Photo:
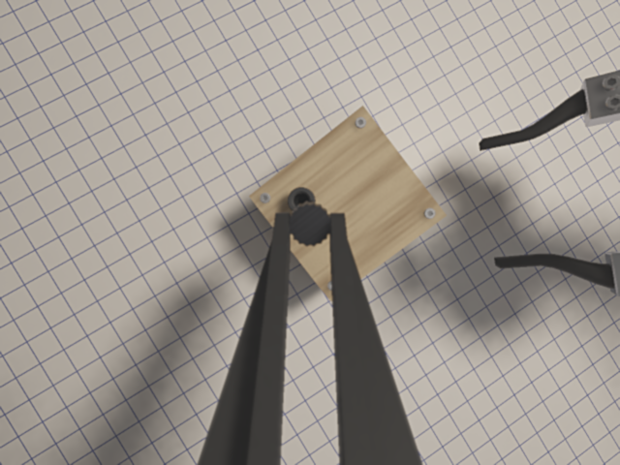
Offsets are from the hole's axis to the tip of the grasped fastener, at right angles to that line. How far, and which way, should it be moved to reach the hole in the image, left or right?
4.2 mm left
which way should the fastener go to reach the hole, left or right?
left
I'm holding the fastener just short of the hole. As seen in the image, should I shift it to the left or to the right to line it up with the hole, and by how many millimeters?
To the left, 4.2 mm
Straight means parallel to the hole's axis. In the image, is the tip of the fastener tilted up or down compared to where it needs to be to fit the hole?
up
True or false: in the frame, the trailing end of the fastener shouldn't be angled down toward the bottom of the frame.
True
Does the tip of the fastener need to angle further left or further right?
Further right
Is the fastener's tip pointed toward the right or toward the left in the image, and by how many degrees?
Toward the left, 4°
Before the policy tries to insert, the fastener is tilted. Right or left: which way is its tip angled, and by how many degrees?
Left, 4 degrees
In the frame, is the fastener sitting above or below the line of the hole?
Below
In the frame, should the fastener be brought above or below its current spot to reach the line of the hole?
Above
